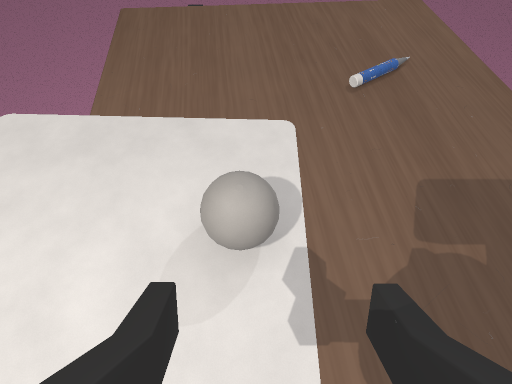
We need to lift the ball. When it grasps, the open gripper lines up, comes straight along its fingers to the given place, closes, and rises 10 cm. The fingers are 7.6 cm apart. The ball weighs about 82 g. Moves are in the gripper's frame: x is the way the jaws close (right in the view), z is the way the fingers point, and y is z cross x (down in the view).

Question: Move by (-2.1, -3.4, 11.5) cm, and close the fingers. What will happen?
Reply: It slips out of the fingers as they lift.
